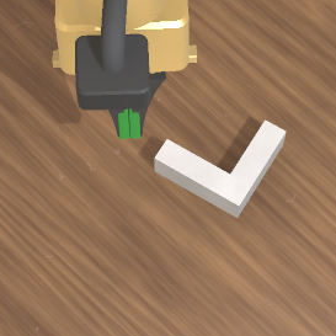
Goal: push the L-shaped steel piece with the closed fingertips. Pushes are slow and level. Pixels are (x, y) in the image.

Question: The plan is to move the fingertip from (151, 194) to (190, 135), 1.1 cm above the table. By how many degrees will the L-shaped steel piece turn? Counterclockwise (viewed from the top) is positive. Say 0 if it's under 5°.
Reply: -46
